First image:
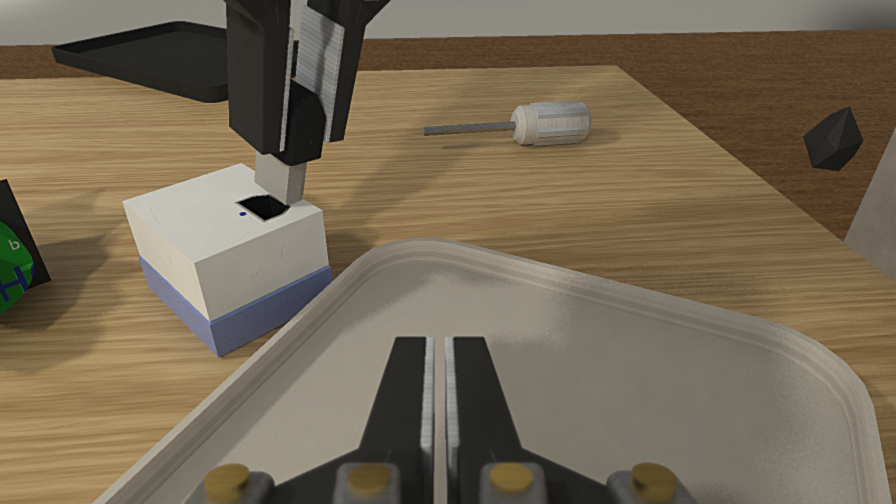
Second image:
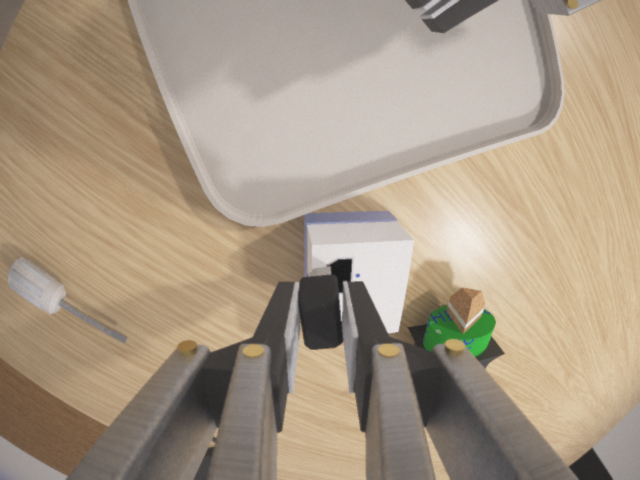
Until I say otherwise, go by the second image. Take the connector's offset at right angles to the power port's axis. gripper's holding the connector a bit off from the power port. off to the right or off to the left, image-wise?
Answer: to the left

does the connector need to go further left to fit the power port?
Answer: no

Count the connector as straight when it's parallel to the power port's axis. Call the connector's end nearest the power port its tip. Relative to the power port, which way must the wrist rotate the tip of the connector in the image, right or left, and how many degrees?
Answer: Left, 4 degrees

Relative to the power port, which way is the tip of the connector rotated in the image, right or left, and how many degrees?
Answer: Right, 4 degrees

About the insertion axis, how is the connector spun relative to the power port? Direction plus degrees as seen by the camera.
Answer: CCW 6°

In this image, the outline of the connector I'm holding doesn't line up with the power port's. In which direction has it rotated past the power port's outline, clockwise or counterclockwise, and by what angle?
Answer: Counterclockwise, 6°.

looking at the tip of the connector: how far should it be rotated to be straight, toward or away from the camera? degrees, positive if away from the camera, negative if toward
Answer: -13°
